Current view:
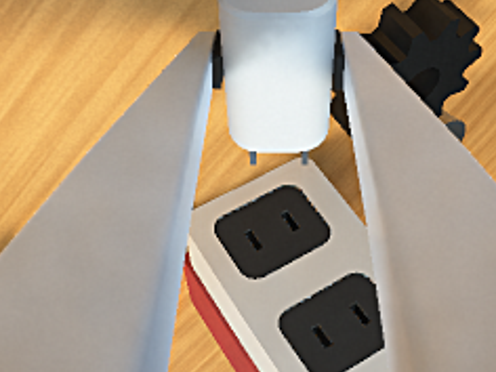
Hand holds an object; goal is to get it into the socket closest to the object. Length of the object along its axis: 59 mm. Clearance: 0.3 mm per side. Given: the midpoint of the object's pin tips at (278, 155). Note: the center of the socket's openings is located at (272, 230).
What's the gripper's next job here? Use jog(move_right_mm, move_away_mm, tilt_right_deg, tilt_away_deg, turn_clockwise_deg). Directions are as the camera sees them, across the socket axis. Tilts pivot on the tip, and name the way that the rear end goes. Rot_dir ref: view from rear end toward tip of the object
jog(-1.9, 3.4, 0, 0, -32)
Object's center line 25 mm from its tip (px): (278, 89)
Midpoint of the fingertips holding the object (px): (278, 44)
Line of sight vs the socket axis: 30°
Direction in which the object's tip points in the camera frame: [0.01, 0.69, 0.72]
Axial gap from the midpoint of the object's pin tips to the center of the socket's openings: 42.6 mm
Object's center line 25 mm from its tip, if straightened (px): (278, 89)
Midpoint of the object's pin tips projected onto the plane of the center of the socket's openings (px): (278, 239)
